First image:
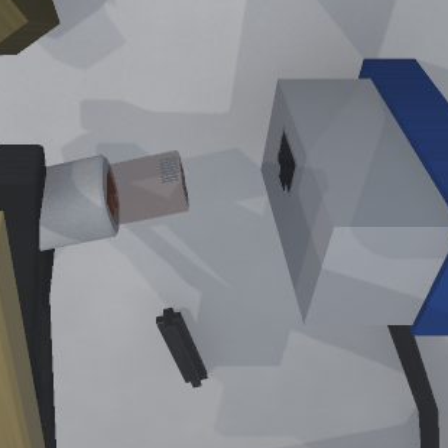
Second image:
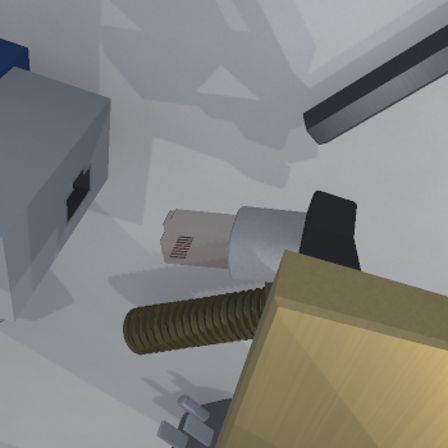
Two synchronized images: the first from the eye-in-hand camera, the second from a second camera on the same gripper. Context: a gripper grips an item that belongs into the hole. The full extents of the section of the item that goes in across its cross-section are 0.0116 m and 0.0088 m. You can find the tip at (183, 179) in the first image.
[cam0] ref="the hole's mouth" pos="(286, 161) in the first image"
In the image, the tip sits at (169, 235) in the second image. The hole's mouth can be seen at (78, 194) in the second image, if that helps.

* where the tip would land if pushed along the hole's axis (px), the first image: (291, 179)

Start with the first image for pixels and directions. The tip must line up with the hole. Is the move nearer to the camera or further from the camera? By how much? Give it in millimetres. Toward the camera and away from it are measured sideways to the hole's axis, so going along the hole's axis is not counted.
4 mm further

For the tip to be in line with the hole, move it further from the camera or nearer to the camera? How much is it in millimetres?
4 mm further

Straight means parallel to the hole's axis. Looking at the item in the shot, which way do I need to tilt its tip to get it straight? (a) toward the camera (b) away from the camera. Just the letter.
b

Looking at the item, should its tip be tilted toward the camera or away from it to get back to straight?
away
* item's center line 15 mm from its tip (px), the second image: (236, 241)

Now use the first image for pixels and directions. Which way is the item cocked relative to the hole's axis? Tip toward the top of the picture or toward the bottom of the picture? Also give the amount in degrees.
11.8 degrees up

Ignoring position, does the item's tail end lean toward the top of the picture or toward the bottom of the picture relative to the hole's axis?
down
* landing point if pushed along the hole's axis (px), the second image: (68, 207)
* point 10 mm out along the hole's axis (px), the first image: (237, 161)
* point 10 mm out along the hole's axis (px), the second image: (125, 207)

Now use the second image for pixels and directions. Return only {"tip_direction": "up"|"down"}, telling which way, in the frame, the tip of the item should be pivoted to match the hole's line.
{"tip_direction": "up"}

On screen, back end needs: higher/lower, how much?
Lower, 10.7°
